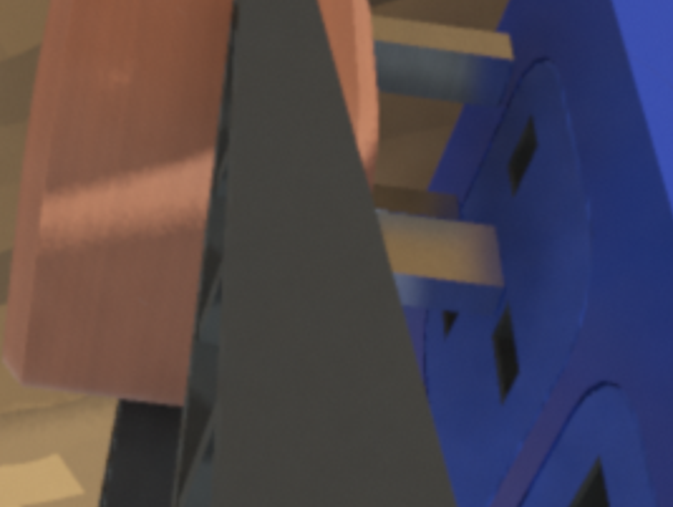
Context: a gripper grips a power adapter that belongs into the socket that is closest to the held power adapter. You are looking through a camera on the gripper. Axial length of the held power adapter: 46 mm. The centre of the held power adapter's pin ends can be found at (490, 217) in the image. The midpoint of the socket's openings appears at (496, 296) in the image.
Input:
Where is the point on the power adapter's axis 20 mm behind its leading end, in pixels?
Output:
(292, 190)
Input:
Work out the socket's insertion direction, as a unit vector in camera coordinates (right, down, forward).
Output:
[0.97, 0.21, 0.12]
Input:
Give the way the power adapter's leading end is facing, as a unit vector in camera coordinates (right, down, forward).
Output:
[0.99, 0.14, 0.07]
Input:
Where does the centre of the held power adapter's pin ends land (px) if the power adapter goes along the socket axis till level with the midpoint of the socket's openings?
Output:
(523, 223)
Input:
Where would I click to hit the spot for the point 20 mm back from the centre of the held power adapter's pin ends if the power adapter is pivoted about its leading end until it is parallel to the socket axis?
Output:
(296, 177)
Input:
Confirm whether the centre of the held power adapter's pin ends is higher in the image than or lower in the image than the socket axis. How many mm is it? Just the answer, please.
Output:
Higher, 8 mm
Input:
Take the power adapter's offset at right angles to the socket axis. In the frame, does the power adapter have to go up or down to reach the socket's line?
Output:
It has to go down in the frame.
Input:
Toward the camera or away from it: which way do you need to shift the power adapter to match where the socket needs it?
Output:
Away
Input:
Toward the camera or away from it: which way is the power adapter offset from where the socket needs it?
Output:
Toward
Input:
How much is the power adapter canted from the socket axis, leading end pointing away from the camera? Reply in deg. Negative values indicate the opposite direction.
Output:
-3.3
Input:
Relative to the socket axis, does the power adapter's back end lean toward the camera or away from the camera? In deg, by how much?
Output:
Away, 3.3 deg
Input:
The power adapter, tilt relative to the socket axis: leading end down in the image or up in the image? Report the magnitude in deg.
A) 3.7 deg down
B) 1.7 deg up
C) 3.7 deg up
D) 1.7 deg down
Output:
C
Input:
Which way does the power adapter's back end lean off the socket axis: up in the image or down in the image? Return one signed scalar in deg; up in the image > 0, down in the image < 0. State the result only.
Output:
-3.7
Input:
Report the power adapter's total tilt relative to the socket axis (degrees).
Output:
5.0 deg
